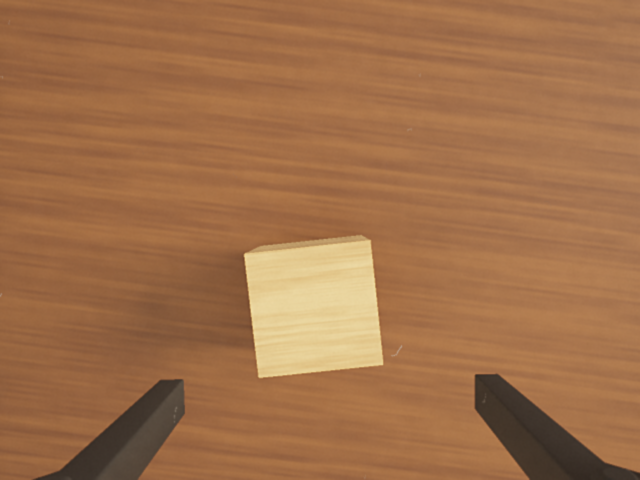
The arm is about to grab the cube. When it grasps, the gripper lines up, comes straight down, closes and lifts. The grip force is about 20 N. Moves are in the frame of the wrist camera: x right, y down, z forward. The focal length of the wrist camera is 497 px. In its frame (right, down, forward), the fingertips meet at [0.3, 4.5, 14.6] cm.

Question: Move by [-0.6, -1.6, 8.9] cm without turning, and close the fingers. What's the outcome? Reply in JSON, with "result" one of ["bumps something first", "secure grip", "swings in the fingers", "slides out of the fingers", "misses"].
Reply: {"result": "secure grip"}

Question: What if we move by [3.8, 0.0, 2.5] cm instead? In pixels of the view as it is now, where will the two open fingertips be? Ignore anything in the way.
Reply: [314, 374] and [563, 369]

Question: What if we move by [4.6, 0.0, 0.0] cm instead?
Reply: [342, 396] and [633, 392]
